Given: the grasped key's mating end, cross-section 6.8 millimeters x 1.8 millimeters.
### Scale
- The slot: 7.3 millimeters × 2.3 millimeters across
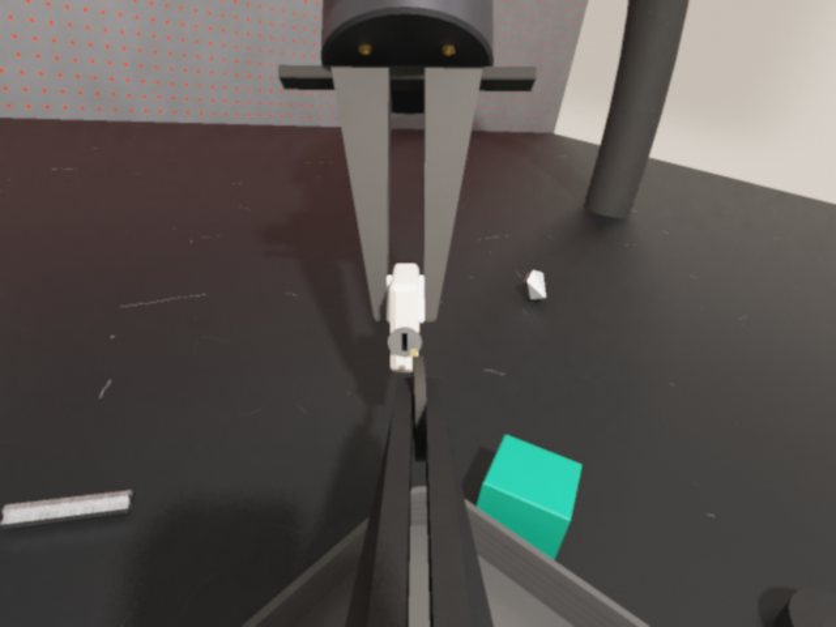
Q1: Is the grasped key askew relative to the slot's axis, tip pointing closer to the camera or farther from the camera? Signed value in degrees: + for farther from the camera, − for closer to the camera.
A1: +1

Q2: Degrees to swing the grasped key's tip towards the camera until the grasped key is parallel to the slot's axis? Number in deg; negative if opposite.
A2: +1

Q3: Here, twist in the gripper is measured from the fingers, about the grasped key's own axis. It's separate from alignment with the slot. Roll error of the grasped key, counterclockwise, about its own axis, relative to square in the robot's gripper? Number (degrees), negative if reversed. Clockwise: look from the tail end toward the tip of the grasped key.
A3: 0

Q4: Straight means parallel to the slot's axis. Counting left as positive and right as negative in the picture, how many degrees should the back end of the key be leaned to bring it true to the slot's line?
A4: 2°

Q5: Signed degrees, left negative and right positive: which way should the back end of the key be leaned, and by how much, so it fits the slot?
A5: -2°

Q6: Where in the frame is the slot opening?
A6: (404, 342)

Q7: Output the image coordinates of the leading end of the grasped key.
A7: (413, 354)

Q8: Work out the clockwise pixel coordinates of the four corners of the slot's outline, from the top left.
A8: (401, 333), (407, 333), (407, 351), (401, 351)

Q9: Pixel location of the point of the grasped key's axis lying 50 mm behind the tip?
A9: (420, 426)

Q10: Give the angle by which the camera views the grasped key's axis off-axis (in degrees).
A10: 22 degrees

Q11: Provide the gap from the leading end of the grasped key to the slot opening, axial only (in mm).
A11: 11.7 mm

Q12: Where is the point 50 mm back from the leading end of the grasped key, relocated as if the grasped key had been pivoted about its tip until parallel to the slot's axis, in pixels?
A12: (411, 429)

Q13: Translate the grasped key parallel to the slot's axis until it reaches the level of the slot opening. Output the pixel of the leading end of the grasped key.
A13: (413, 342)
